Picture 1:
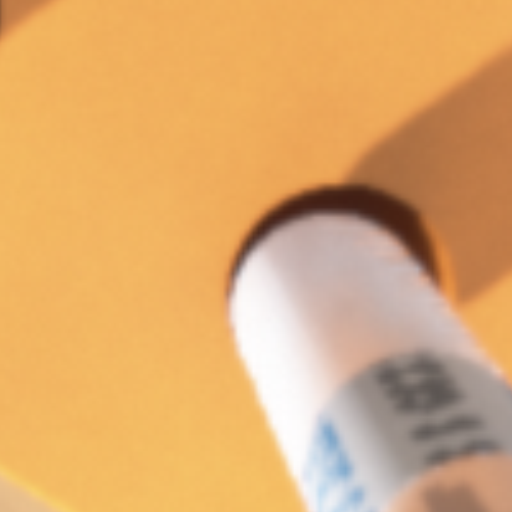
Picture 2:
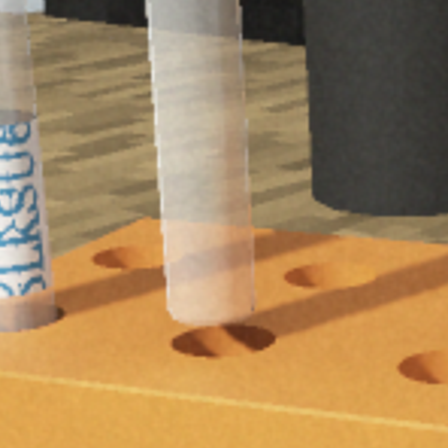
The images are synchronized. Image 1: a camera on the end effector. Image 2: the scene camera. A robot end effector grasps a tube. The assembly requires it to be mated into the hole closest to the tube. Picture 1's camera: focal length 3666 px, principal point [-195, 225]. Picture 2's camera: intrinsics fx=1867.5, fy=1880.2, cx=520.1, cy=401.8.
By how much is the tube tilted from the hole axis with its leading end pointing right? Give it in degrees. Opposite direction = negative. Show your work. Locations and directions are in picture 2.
Leading end at [212, 314]
30 mm back along its center line: [198, 94]
If it were straight, that would be at [197, 94]
The difference has a component of 1.2 px right
At about 7.72 px/mm, that's 1.2 / 7.72 = 0.2 mm
Its rear end leans asin(0.2 / 30) = 0° that way
Answer: 0

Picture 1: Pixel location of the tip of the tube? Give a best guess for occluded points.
[327, 306]

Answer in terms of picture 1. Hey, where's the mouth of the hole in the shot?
[341, 296]

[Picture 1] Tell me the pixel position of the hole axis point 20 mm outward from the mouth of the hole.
[375, 352]

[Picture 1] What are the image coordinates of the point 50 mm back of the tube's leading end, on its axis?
[431, 481]

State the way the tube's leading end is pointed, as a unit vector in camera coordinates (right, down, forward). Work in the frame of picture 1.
[0.04, -0.15, 0.99]

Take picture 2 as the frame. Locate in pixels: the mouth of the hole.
[223, 340]

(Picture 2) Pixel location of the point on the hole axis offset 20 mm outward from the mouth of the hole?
[214, 197]

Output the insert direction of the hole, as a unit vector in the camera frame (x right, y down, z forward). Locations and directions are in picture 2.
[0.01, 0.94, 0.34]

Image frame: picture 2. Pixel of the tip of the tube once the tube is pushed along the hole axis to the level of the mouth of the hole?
[214, 341]

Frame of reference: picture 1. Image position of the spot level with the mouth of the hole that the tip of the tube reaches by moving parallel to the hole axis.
[321, 296]
